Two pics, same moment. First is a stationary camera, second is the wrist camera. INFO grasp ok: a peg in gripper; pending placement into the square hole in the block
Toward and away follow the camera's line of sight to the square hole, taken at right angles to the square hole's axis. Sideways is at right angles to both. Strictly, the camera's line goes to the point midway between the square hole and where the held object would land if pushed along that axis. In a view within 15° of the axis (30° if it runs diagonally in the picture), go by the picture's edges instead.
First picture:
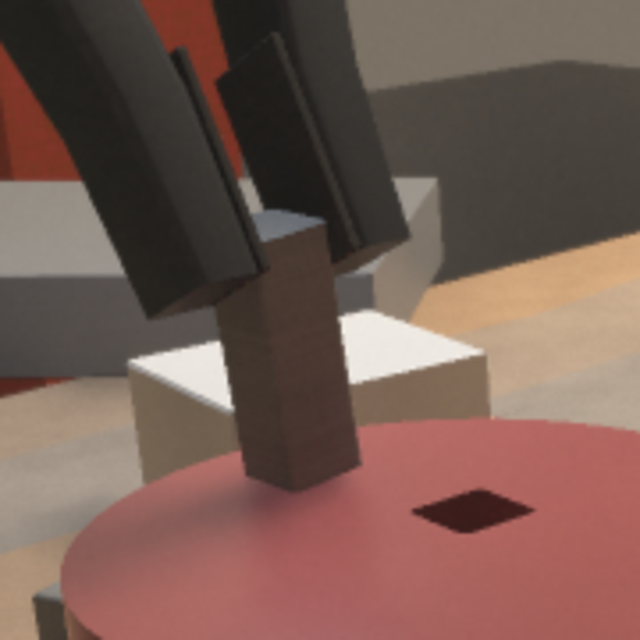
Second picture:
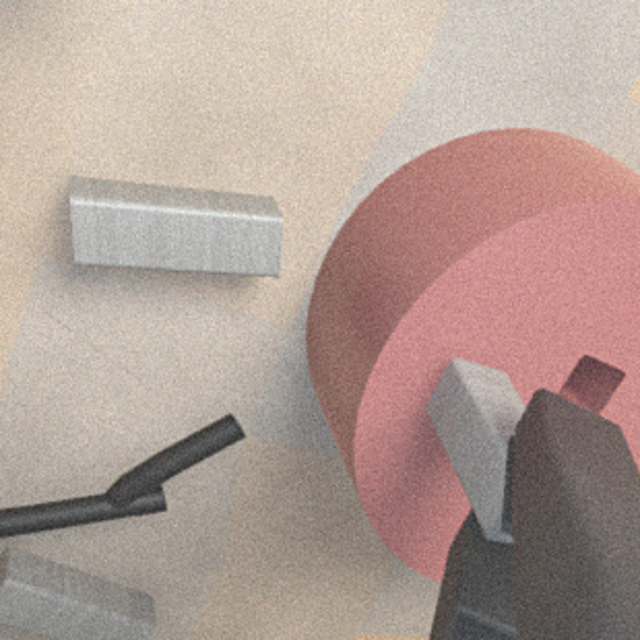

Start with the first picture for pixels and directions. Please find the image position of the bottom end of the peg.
[303, 469]

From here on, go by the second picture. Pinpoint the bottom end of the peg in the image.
[466, 391]

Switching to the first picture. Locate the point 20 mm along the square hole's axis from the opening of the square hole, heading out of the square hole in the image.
[463, 362]

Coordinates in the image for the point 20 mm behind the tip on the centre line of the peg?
[279, 329]

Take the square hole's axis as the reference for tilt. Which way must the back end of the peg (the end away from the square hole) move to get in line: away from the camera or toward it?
Away from the camera

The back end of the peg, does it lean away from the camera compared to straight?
No

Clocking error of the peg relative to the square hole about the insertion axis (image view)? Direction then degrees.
CCW 4 deg

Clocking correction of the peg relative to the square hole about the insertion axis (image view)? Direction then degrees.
CW 4 deg

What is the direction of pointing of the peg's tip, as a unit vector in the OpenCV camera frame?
[0.07, 0.88, 0.47]

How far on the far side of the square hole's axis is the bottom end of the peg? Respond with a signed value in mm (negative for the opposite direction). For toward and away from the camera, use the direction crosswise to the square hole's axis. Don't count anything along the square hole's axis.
16.2

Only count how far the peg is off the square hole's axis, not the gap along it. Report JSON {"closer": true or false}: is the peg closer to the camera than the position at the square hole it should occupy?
{"closer": false}

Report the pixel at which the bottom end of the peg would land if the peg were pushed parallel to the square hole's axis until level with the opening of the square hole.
[304, 480]

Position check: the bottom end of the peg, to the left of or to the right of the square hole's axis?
Left

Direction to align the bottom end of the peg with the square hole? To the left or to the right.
Right

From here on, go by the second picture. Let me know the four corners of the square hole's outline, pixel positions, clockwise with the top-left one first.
[583, 352], [627, 372], [594, 422], [549, 405]

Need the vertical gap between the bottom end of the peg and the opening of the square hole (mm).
1.7

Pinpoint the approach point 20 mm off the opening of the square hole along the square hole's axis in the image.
[638, 444]

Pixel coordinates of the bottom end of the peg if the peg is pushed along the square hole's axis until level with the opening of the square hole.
[462, 387]

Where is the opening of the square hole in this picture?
[589, 388]

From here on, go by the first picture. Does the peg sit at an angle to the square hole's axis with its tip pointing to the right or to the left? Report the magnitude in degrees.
3° right

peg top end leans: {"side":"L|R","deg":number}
{"side":"L","deg":3}

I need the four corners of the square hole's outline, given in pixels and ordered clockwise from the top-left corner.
[406, 511], [480, 487], [539, 510], [464, 535]

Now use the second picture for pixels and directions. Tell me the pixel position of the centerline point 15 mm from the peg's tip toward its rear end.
[493, 442]

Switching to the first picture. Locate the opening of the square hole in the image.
[472, 511]

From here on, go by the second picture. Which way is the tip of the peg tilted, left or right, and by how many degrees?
Right, 4 degrees
